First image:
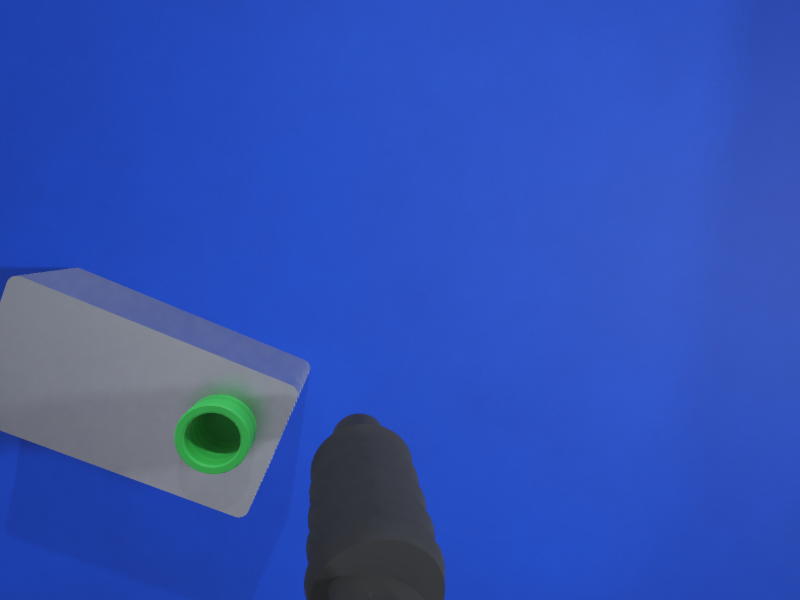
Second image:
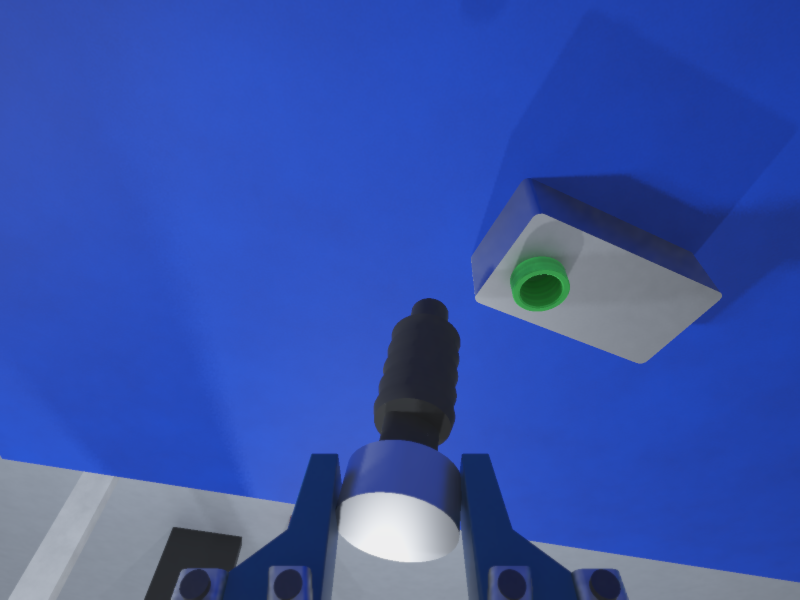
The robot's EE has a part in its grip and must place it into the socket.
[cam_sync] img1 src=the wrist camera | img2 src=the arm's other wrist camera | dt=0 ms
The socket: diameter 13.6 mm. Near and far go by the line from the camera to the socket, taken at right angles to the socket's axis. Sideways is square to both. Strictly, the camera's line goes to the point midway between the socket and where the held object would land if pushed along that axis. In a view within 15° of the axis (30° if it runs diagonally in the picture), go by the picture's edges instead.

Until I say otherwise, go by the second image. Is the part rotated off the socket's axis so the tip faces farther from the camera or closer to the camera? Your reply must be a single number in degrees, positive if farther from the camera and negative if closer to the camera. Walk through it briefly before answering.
Tip at (430, 312)
50 mm back along its center line: (409, 439)
If it were straight, that would be at (430, 450)
The difference has a component of 11.9 px closer to the camera
At about 2.46 px/mm, that's 11.9 / 2.46 = 4.8 mm
Its tail end leans asin(4.8 / 50) = 6° that way, so its tip points farther from the camera
=> 6

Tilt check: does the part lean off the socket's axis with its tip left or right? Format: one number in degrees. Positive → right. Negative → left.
5
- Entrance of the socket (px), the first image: (211, 440)
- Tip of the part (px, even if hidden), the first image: (358, 436)
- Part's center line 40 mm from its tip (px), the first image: (374, 567)
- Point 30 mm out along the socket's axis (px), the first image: (156, 511)
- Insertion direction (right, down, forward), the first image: [-0.05, -0.15, 0.99]
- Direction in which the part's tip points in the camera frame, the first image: [-0.15, -0.22, 0.96]
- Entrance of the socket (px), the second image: (541, 291)
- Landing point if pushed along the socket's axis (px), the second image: (430, 297)
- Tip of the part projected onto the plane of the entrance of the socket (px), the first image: (359, 422)

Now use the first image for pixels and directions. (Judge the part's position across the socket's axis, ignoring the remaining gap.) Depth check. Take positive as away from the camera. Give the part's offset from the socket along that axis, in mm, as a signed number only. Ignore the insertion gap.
-18.4

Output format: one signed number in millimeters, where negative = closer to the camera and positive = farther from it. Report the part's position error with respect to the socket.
-18.4
